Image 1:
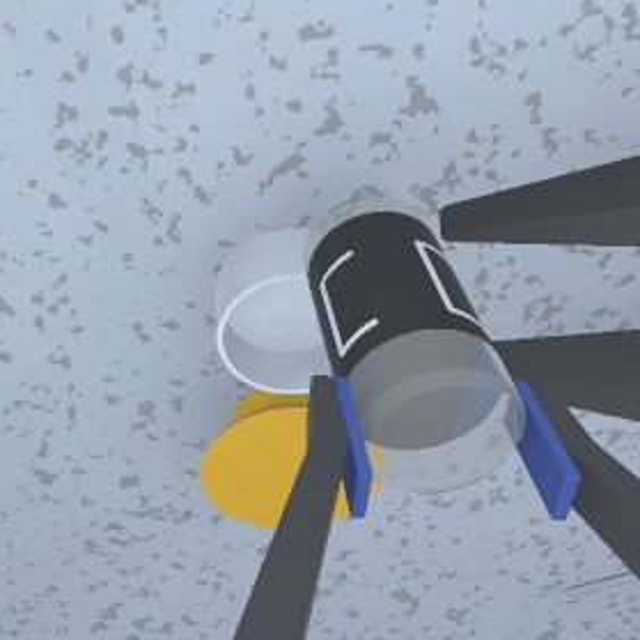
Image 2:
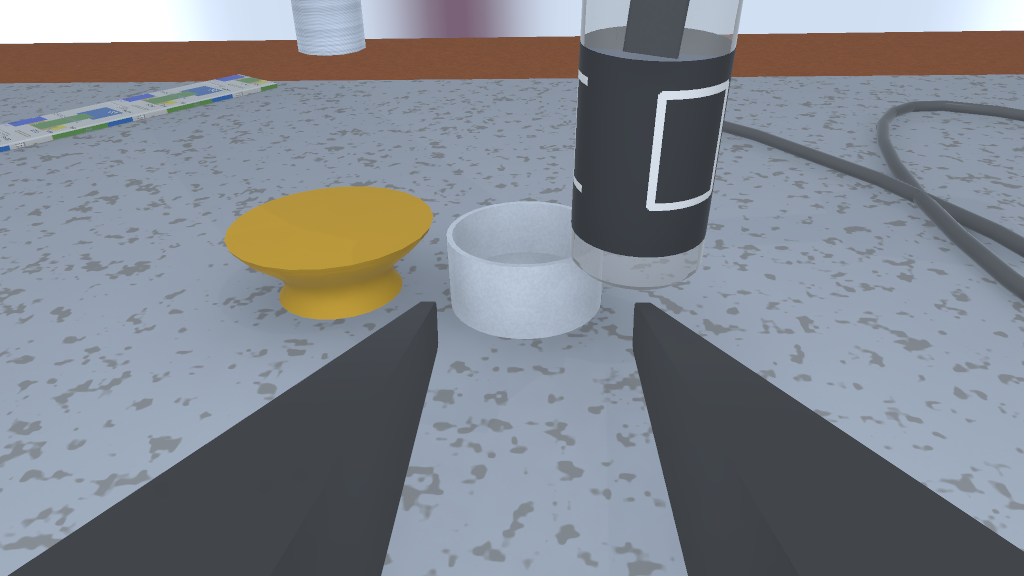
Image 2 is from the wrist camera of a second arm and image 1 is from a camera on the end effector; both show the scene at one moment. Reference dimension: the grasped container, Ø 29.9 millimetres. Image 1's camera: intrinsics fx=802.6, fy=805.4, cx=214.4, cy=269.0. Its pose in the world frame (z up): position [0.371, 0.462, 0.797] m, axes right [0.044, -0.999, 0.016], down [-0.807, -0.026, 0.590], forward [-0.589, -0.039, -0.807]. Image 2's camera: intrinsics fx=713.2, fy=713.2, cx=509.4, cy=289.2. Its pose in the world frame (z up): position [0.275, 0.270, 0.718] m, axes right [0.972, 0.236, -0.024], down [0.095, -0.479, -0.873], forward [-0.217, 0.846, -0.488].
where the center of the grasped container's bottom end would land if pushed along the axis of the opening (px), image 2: (633, 263)
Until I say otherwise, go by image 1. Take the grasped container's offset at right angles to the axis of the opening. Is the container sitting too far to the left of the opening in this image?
No
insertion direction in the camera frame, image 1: [-0.02, -0.59, 0.81]
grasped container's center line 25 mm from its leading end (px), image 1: (391, 312)
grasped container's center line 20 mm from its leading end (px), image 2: (642, 180)
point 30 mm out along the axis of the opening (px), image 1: (308, 425)
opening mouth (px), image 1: (296, 337)
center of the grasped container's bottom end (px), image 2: (634, 260)
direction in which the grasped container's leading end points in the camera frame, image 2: [0.00, 0.85, 0.53]
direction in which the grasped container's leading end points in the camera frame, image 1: [-0.06, -0.56, 0.82]
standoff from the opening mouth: 1 mm
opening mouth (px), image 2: (524, 231)
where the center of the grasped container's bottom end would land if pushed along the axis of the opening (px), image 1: (364, 244)
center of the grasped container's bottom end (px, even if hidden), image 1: (365, 246)
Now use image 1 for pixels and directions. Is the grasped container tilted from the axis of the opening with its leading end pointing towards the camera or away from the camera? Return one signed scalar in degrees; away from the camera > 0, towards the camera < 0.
1
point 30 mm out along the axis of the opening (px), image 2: (523, 115)
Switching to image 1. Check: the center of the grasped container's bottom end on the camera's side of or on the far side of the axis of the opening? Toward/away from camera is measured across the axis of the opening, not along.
camera's side
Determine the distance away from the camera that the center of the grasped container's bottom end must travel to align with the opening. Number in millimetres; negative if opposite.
24
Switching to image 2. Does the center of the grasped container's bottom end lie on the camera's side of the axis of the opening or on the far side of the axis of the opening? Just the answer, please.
camera's side
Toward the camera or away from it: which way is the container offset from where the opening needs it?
Toward
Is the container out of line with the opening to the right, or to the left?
right
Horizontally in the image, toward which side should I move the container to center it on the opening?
The left.
